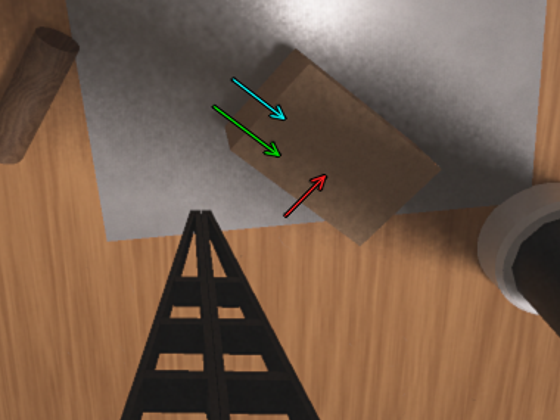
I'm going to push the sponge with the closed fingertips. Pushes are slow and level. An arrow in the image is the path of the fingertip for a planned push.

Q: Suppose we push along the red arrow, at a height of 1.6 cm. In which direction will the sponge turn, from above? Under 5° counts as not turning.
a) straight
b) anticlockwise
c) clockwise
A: b
